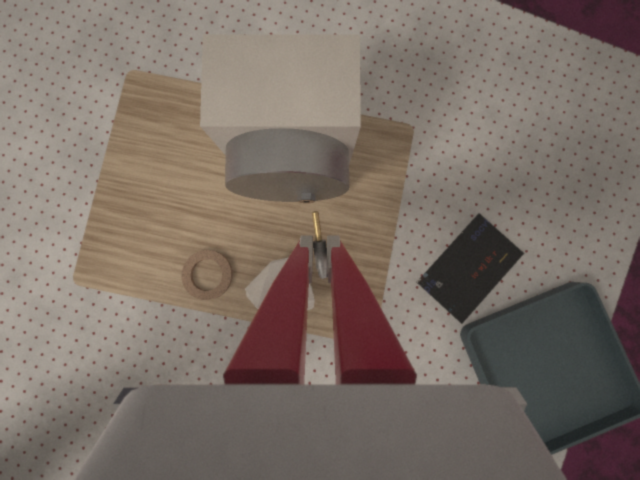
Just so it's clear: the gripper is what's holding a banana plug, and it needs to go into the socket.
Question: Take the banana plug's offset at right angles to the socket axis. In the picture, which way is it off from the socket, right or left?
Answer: right

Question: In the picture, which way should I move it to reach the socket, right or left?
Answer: left

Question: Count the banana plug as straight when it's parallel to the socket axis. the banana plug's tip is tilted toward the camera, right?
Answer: yes

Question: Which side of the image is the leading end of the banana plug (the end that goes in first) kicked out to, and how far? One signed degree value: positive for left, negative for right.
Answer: 8.0°

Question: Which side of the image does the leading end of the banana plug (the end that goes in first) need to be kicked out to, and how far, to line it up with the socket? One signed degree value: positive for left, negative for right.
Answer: -8.0°

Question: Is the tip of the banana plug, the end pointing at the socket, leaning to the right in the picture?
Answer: No
